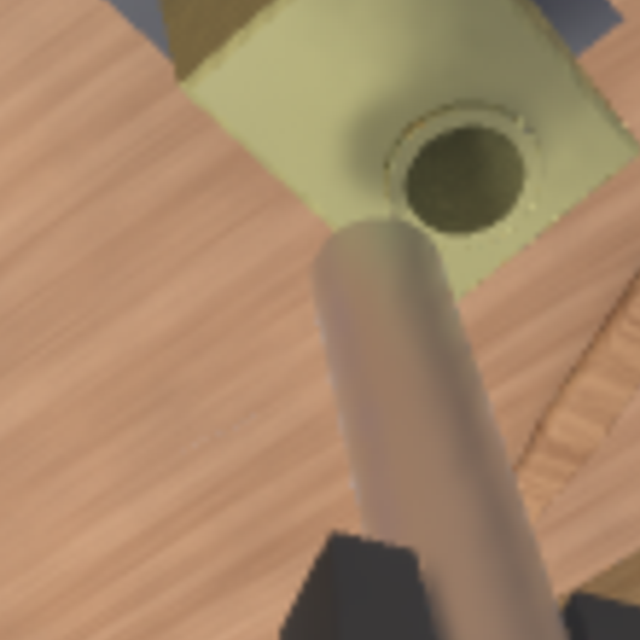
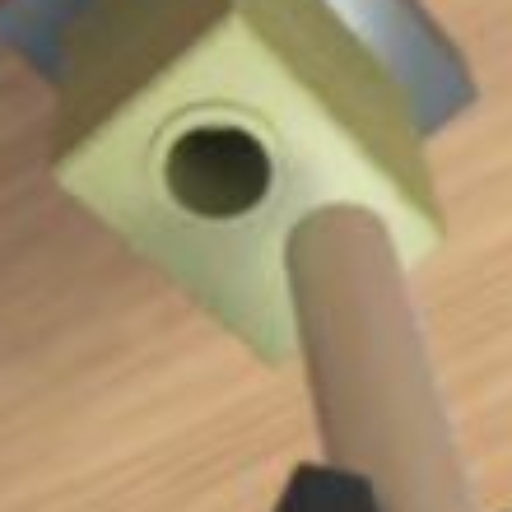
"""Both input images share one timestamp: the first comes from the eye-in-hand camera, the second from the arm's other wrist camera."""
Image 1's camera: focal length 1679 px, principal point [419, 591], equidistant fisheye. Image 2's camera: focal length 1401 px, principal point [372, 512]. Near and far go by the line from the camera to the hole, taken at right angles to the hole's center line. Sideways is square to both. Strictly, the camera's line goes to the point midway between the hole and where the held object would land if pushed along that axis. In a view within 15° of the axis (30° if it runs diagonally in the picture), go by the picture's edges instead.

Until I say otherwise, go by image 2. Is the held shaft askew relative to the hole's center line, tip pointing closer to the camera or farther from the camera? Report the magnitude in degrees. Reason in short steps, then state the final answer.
Tip at [337, 246]
50 mm back along its center line: [391, 458]
If it were straight, that would be at [373, 466]
The difference has a component of 5.5 px closer to the camera
At about 6.0 px/mm, that's 5.5 / 6.0 = 0.9 mm
Its back end leans asin(0.9 / 50) = 1° that way, so its tip points farther from the camera
Answer: 1° farther
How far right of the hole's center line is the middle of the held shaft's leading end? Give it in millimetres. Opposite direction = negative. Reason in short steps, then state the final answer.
Tip at [337, 246], hole at [218, 172]
Gap along the axis ≈ 22.6 mm
Pushed straight in, it lands at [324, 170]
Its miss has a component of 106.4 px right
Scale that way ≈ 6.2 px/mm
Offset = 106.4 / 6.2 = 17.2 mm
Answer: 17.2
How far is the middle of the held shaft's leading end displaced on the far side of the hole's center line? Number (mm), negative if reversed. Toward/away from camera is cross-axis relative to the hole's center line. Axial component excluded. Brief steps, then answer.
Image 2: tip at [337, 246], hole at [218, 172]
Image 1: tip at [374, 269], hole at [465, 181]
Let g be the gap along the axis, d the offset away from image 2's camera, and s the offset to the right in image 2
s ≈ 17.1 mm
In image 2 it looks 11.5 mm out along the axis: 0.5 g + 0.87 d - 0.06 s = 11.5
In image 1 it looks 4.8 mm out along the axis: 0.51 g - 0.8 d - 0.32 s = 4.8
Solving: g = 22.5 mm, d = 1.5 mm
Answer: 1.5
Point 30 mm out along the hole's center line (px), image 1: [520, 289]
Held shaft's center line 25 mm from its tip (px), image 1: [405, 382]
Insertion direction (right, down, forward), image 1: [-0.21, -0.65, 0.73]
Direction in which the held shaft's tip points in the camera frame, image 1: [-0.16, -0.67, 0.73]
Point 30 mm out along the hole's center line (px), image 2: [224, 277]
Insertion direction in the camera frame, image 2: [-0.11, -0.68, 0.72]
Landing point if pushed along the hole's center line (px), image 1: [344, 189]
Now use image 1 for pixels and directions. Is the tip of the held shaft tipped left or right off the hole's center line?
Right
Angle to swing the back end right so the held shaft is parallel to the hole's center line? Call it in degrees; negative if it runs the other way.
3
